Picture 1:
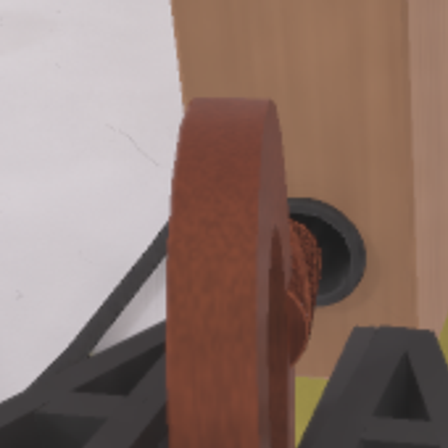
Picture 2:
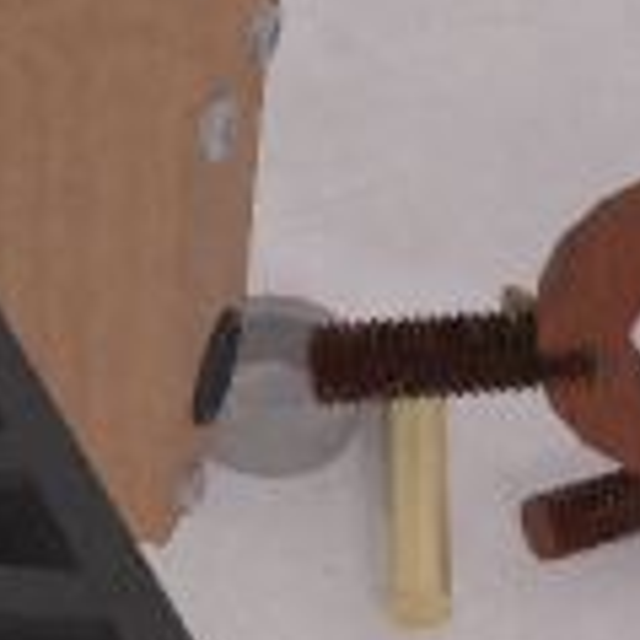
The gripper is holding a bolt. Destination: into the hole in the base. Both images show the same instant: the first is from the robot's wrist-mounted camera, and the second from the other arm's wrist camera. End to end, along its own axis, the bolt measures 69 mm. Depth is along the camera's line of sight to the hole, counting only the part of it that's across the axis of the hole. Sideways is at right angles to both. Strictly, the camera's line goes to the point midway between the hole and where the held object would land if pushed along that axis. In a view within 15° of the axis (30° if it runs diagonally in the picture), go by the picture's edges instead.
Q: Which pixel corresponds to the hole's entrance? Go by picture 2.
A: (224, 369)
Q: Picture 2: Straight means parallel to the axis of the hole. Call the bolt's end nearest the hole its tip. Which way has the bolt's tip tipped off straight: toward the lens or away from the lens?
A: Away from the lens, by 4°.
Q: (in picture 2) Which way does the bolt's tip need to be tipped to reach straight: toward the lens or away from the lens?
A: Toward the lens, by 4°.
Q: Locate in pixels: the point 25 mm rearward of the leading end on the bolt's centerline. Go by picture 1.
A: (260, 312)
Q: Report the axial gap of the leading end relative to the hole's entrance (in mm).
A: 10.5
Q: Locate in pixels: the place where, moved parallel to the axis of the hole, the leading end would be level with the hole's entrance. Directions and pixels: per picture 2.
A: (226, 339)
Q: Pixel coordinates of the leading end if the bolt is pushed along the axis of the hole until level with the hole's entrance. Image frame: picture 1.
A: (301, 218)
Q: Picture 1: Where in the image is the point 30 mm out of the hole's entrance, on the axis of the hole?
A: (229, 389)
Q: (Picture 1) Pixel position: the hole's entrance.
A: (304, 256)
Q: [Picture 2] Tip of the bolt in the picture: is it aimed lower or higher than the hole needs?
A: lower
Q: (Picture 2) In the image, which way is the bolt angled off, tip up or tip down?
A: Tip down
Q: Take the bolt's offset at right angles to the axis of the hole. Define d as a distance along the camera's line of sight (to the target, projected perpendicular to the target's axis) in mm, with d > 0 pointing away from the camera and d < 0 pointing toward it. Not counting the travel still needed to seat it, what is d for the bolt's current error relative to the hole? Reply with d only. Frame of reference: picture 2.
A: -3.8
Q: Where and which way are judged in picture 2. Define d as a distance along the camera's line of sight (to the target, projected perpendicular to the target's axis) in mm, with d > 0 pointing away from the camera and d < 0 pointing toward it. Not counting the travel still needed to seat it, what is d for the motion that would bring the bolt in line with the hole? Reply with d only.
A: 3.8
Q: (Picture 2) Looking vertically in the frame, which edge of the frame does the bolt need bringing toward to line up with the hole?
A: The bottom edge
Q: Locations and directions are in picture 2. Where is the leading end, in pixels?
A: (315, 365)
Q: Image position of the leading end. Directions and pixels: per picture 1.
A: (276, 258)
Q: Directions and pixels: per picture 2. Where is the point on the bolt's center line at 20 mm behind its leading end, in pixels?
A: (495, 351)
